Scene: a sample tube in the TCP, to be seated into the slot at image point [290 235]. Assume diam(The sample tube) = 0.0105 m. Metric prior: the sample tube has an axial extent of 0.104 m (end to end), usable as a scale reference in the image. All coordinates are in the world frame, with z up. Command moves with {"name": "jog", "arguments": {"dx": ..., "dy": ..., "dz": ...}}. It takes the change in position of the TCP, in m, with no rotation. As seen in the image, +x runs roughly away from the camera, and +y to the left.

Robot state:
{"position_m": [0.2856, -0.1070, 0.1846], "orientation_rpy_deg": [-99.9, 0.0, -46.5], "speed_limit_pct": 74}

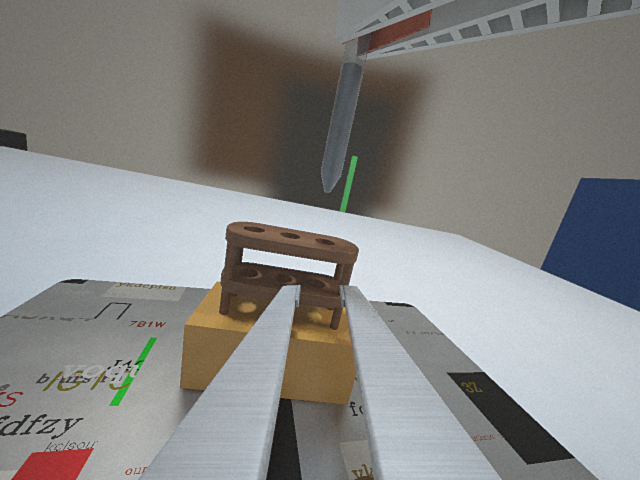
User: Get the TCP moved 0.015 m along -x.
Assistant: {"name": "jog", "arguments": {"dx": -0.0150, "dy": 0.0000, "dz": 0.0000}}
